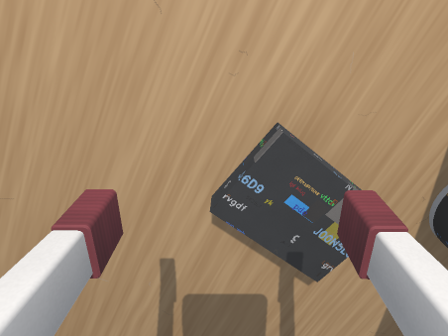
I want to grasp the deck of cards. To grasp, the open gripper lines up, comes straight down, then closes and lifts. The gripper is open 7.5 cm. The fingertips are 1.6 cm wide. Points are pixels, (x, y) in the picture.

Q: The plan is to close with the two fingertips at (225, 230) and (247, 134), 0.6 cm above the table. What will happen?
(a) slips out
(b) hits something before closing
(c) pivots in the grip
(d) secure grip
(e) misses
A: a
